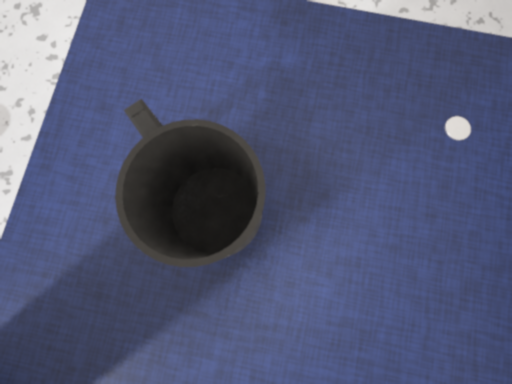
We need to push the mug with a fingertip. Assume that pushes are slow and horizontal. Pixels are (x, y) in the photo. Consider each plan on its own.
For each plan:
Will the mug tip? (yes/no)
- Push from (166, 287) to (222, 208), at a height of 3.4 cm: no
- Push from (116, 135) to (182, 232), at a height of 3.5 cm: no
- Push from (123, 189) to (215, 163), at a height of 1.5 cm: no
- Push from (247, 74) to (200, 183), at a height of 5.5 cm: no
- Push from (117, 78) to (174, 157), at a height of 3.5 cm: no
